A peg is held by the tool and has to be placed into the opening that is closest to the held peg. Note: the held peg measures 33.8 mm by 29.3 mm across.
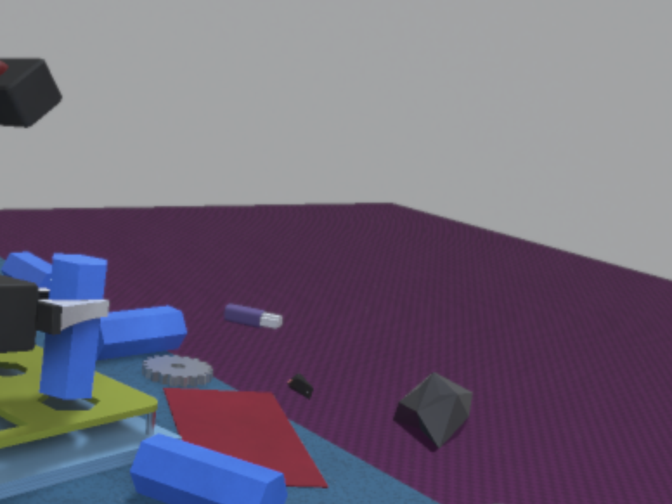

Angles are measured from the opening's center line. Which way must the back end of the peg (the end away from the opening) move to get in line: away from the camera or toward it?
Toward it
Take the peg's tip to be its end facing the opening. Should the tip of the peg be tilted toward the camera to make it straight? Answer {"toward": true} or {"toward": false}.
{"toward": false}
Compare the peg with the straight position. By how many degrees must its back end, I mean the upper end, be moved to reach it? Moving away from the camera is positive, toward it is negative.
-3.7°
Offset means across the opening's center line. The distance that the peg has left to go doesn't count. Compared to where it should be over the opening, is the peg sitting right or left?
left
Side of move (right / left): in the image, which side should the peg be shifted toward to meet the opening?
Right
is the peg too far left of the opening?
yes
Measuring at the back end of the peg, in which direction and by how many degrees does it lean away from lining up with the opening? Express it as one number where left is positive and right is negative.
-2.7°
